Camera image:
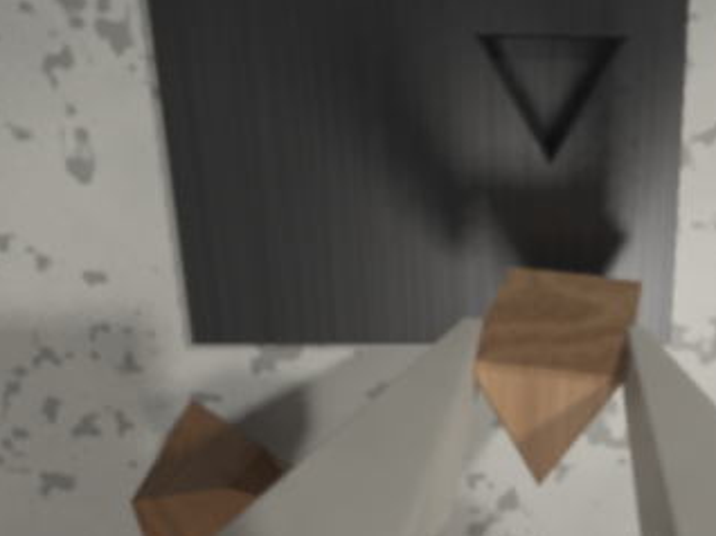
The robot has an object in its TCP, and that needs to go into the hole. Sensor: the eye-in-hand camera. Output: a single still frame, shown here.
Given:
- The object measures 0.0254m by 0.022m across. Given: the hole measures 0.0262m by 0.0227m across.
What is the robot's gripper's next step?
Tilt the object's rear end 9° right and 3° toward the camera, pivoting on its tip. Roll it 2° counterclockwise, as seen from its rear end. Move the object 2.6 mm left and 42.6 mm toward the camera. Then slide it straight in.
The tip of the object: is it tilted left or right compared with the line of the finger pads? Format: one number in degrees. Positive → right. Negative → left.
7
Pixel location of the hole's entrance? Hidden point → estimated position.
(550, 80)
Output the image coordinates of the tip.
(574, 307)
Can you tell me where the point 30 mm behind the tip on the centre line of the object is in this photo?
(550, 385)
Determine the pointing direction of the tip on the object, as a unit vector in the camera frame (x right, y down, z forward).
[0.11, -0.37, 0.92]
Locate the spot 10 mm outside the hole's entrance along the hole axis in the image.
(550, 89)
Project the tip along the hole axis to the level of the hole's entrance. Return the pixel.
(573, 291)
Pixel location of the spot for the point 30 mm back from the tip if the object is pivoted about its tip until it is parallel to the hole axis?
(578, 377)
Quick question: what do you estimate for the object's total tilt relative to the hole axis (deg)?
9°
